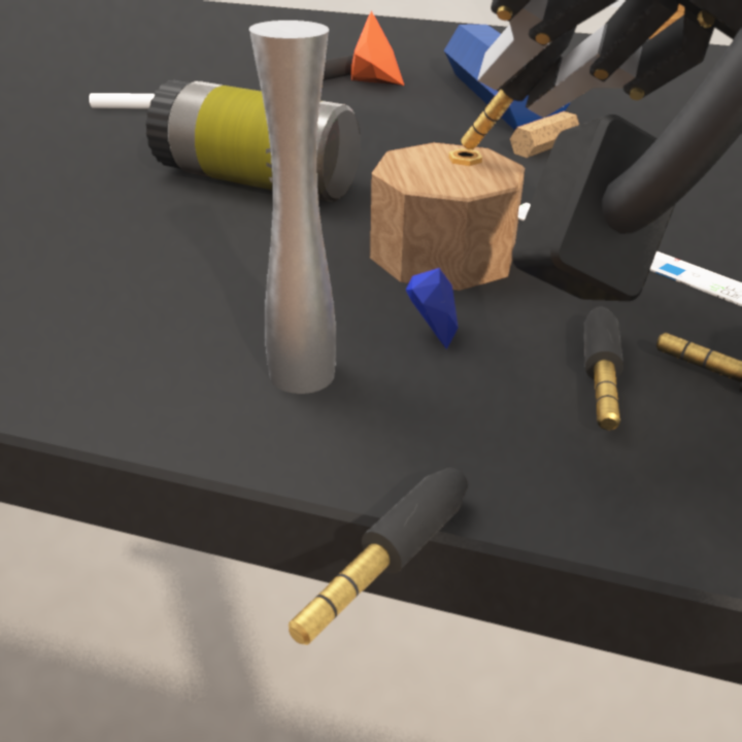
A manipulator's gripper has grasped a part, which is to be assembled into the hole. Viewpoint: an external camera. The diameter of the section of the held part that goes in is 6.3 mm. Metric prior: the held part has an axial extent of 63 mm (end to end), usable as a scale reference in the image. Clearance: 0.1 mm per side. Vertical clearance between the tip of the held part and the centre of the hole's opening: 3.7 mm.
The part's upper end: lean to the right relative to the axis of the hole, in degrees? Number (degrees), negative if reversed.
29.3
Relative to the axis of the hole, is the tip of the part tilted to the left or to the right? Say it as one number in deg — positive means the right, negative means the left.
-29.3
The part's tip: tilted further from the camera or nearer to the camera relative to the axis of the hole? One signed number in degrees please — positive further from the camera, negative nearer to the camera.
18.0
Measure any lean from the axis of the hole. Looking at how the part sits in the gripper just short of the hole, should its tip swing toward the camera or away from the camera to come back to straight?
Its tip should swing 18.0° toward the camera.
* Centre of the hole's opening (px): (465, 154)
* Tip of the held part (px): (466, 145)
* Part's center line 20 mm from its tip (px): (496, 109)
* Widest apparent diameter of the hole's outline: 16 px
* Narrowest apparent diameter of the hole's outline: 6 px
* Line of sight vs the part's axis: 58.5°
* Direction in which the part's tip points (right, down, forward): [-0.47, 0.49, 0.73]
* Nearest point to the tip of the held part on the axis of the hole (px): (466, 145)
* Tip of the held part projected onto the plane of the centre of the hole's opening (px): (465, 154)
